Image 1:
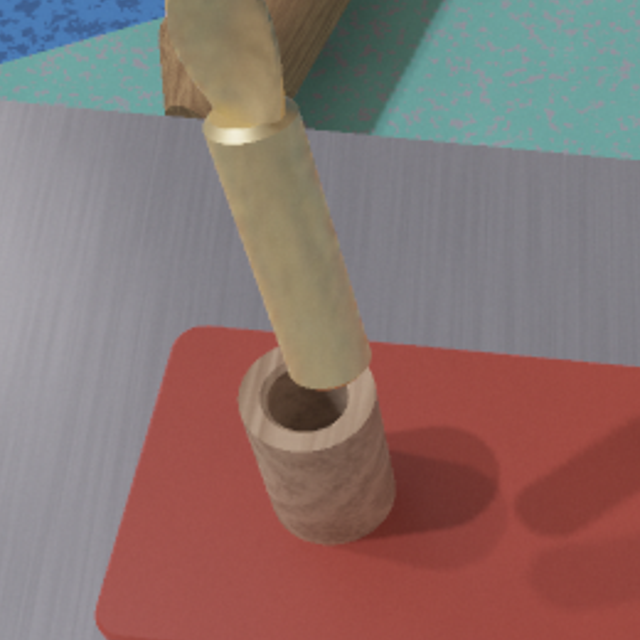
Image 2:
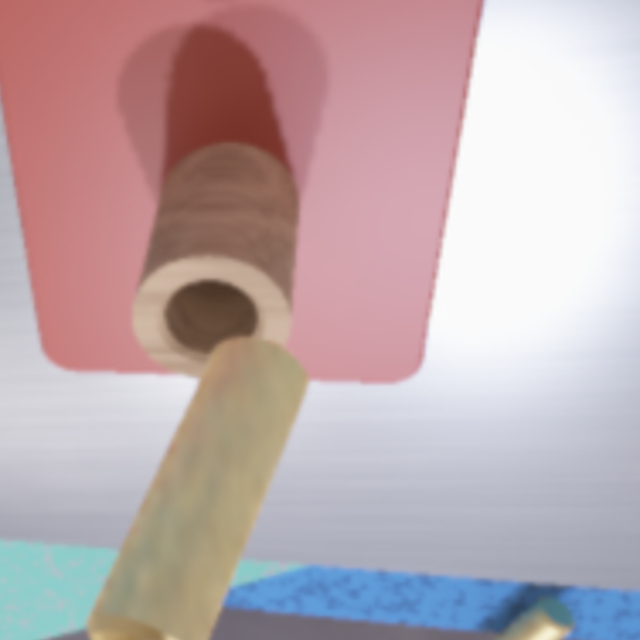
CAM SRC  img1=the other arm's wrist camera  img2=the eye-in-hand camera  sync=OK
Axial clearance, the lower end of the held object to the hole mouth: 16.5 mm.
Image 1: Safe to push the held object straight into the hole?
No. Swing the held object's rear end 3° right and 17° to the near side, pivoting on its leading end. Move the held object 4.1 mm left and 9.5 mm to the far side. Then push it straight in.
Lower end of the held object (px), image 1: (332, 369)
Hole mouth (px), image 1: (307, 394)
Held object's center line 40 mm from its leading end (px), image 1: (234, 68)
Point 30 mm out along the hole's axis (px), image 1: (266, 247)
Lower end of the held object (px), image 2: (262, 365)
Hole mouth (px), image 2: (210, 322)
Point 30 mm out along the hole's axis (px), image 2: (180, 502)
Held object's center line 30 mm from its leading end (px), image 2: (157, 605)
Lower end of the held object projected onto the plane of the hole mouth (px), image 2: (271, 272)
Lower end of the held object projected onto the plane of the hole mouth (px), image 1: (350, 442)

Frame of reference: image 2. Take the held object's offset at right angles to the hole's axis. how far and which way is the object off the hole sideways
6.4 mm right

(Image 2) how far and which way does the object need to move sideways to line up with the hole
6.4 mm left

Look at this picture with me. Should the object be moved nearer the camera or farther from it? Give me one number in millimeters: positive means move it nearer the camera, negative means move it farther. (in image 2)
-8.1 mm

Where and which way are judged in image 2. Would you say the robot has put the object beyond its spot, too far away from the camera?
No
